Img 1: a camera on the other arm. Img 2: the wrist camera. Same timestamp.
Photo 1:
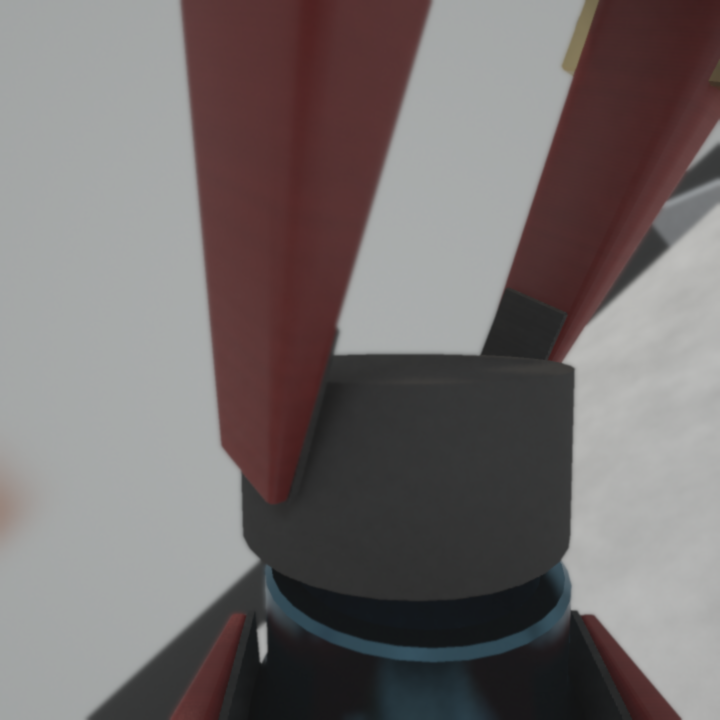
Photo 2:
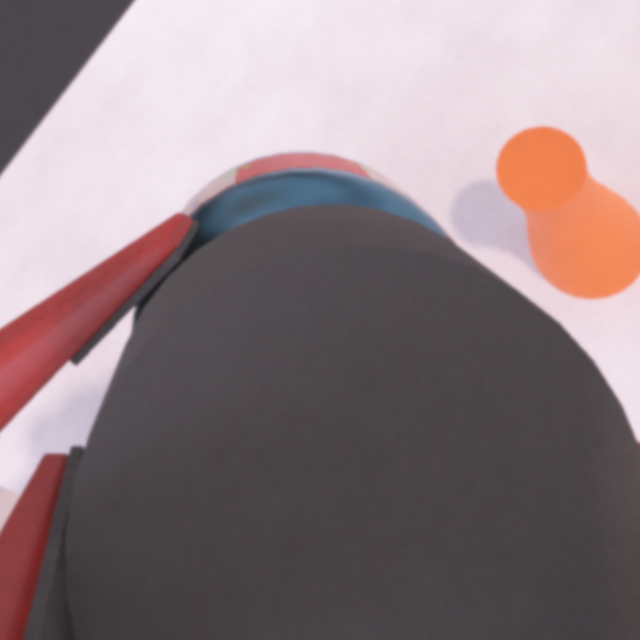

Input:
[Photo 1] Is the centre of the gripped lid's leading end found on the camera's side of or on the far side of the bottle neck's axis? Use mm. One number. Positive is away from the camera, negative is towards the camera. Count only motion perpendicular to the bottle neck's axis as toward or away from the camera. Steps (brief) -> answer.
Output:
Photo 1: leading end at (401, 514), bottle neck at (413, 551)
Photo 2: leading end at (331, 429), bottle neck at (326, 432)
Let g be the gap along the axis, d the offset away from photo 1's camera, and s the offset to the right in photo 1
s ≈ -2.1 mm
In photo 1 it looks 6.2 mm out along the axis: 0.89 g + 0.46 d + 0.01 s = 6.2
In photo 2 it looks 0.6 mm across the axis (right is positive): 0.86 d + 0.51 s = 0.6
Solving: g = 6.0 mm, d = 1.9 mm
Final answer: 1.9
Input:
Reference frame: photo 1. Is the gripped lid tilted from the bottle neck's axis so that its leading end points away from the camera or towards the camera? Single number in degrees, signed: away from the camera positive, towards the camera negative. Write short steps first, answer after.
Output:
If it were straight, the gripped lid would be seen about 66° from end-on
It's seen about 68° from end-on
Its rear end leans 68 - 66 = 2° away from the camera, so its leading end points towards the camera
Final answer: -2
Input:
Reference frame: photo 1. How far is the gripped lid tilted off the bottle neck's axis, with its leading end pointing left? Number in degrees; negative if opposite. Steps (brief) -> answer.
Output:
Leading end at (401, 514)
20 mm back along its center line: (401, 405)
If it were straight, that would be at (402, 406)
The difference has a component of 0.7 px left
At about 5.65 px/mm, that's 0.7 / 5.65 = 0.1 mm
Its rear end leans asin(0.1 / 20) = 0° that way
Final answer: 0
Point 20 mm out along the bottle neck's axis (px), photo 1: (414, 442)
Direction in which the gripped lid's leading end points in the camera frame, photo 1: [0.01, 1.00, 0.08]
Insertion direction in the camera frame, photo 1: [0.00, 0.99, 0.11]
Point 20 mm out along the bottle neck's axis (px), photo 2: (342, 512)
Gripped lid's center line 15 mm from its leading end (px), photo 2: (347, 485)
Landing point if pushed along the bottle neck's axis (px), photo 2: (327, 410)
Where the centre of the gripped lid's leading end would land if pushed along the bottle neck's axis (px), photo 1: (401, 545)
